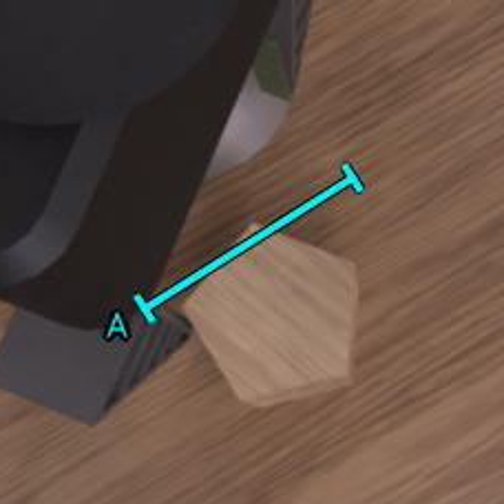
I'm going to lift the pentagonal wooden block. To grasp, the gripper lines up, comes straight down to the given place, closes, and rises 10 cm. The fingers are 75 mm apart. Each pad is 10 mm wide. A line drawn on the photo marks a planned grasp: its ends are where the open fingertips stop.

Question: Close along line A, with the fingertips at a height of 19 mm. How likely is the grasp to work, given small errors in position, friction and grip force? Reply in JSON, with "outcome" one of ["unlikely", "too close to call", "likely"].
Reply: {"outcome": "unlikely"}
